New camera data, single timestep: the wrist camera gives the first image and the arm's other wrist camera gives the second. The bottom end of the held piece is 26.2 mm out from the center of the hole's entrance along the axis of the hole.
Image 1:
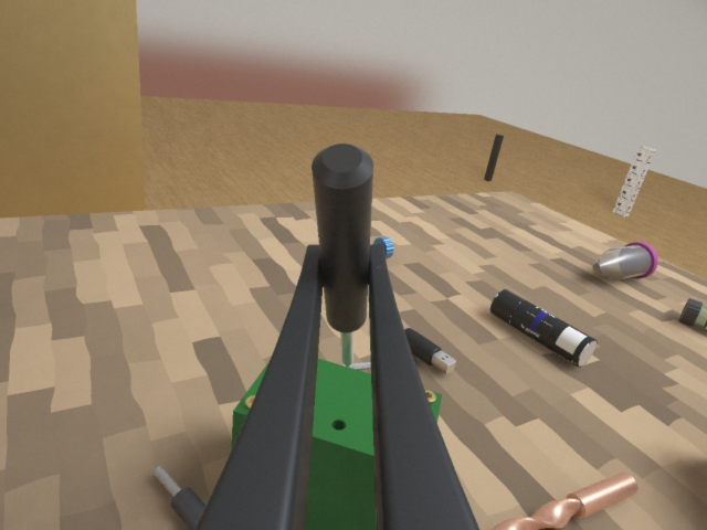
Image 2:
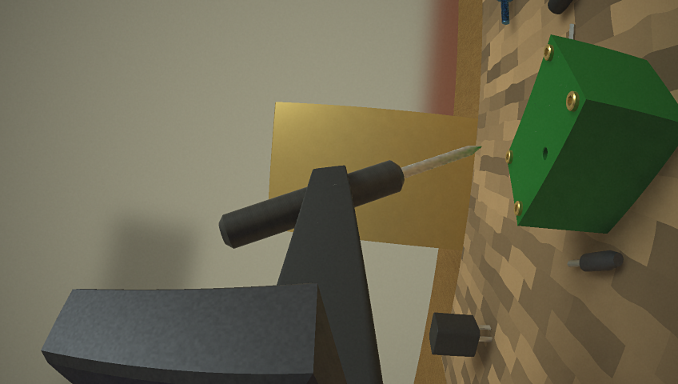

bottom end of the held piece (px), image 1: (347, 366)
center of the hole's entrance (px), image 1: (338, 424)
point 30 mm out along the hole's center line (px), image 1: (350, 356)
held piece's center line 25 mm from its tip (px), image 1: (346, 333)
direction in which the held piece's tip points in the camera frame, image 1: [0.00, 0.55, 0.83]
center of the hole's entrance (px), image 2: (544, 153)
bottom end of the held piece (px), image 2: (481, 146)
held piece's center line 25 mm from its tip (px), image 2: (424, 165)
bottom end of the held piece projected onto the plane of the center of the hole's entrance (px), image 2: (544, 154)
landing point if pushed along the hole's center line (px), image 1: (337, 425)
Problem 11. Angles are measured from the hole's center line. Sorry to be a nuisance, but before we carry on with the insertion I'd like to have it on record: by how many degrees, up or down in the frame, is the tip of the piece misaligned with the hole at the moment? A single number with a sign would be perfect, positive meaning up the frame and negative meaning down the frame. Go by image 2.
+20.1°
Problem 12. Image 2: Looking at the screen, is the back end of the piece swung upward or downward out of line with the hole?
downward
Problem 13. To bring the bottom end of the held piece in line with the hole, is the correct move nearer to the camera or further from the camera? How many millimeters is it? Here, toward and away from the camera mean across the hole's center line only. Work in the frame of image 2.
0 mm
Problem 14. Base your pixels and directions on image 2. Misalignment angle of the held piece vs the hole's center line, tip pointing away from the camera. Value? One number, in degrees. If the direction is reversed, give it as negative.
24.2
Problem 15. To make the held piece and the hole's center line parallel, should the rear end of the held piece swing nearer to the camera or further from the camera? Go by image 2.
further
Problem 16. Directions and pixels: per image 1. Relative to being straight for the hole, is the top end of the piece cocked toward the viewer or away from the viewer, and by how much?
Toward the viewer, 30.8°
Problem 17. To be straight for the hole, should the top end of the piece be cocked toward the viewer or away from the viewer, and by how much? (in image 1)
Away from the viewer, 30.8°
